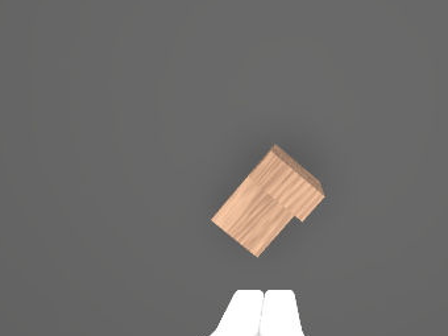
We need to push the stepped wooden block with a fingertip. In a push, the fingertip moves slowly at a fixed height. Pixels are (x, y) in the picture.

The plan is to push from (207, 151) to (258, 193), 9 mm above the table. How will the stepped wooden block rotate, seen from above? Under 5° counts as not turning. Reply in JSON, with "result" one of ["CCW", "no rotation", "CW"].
{"result": "CCW"}
